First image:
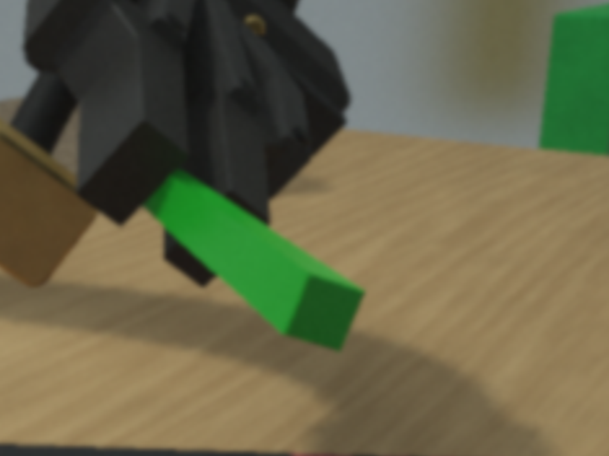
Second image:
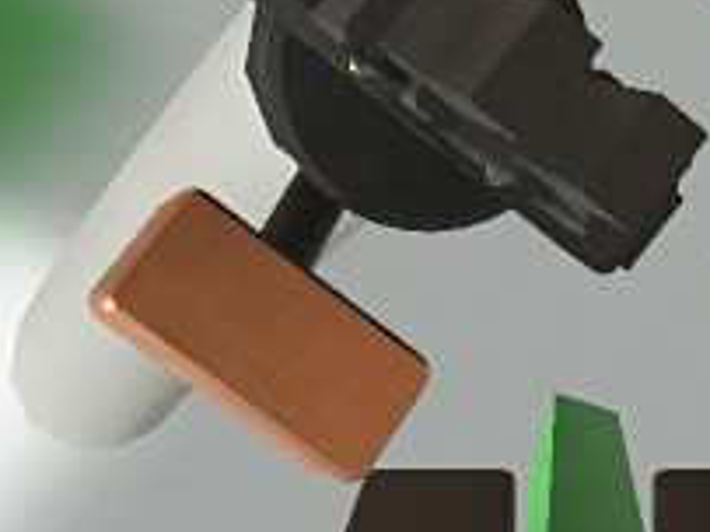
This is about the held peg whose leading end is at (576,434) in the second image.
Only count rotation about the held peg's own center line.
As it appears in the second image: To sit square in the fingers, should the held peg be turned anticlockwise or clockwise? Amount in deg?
18° anticlockwise

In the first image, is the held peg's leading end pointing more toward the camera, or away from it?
toward

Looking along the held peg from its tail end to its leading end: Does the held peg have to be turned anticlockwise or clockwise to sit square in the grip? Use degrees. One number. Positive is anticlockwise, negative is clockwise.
18

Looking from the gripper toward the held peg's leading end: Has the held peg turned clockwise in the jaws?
yes
